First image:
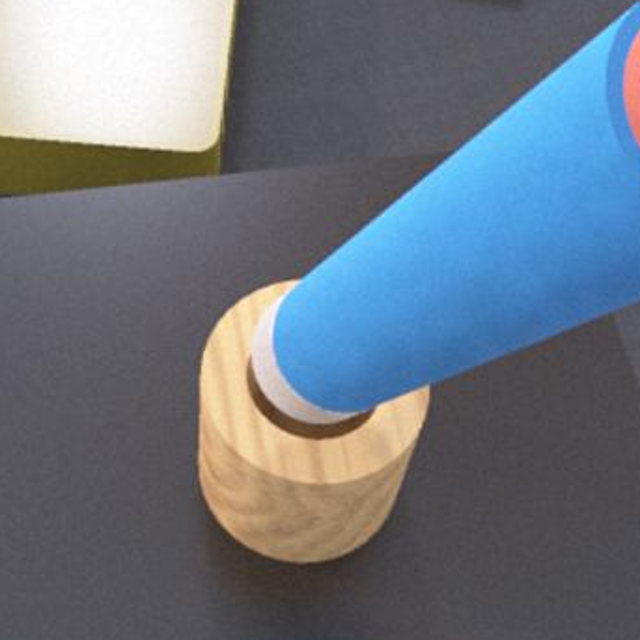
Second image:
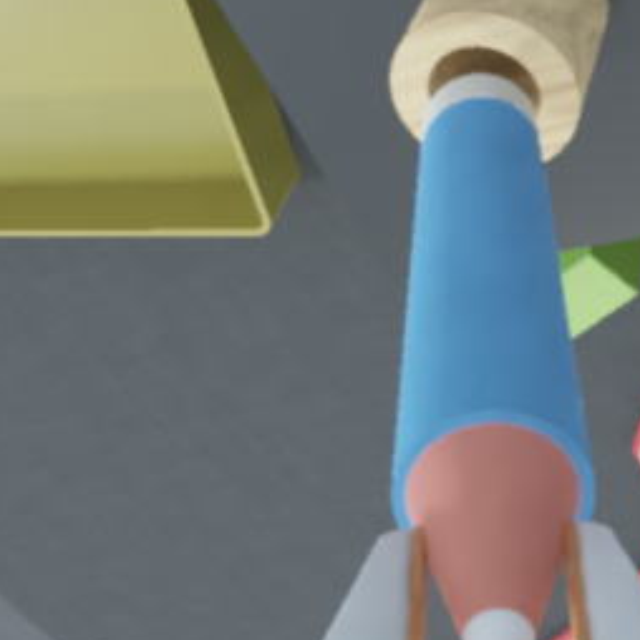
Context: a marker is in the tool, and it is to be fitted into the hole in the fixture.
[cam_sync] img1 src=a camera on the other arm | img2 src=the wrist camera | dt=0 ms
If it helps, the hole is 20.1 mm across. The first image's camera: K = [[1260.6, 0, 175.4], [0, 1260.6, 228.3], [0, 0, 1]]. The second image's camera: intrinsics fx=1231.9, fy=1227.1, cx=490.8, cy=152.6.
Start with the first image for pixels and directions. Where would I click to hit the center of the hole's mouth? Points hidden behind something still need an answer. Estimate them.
[314, 376]
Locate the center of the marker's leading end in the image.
[315, 356]
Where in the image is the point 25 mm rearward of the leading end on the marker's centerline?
[374, 321]
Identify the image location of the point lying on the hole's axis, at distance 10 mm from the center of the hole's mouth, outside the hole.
[321, 343]
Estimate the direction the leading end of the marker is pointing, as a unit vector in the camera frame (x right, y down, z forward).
[-0.18, 0.27, 0.95]
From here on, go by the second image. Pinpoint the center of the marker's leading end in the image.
[480, 126]
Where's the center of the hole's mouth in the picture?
[483, 95]
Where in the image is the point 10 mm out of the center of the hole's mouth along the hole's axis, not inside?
[470, 129]
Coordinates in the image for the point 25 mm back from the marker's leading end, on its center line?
[482, 185]
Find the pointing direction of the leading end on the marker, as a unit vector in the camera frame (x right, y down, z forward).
[-0.02, -0.37, 0.93]
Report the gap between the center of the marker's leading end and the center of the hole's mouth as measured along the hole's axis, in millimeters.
8.3
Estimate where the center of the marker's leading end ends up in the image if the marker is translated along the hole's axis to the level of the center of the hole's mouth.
[491, 98]
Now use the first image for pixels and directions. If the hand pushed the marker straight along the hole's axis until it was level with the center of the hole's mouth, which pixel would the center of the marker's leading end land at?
[310, 383]
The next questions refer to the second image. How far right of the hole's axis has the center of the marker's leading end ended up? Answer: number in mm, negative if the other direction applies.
1.4
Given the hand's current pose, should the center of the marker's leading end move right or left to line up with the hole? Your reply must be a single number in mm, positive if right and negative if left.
-1.4
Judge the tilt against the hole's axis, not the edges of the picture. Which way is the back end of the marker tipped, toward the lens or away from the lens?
Toward the lens
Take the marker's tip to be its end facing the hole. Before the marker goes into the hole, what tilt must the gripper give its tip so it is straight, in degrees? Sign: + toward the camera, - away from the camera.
+20°
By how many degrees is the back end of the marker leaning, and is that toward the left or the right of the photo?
8°, toward the right.
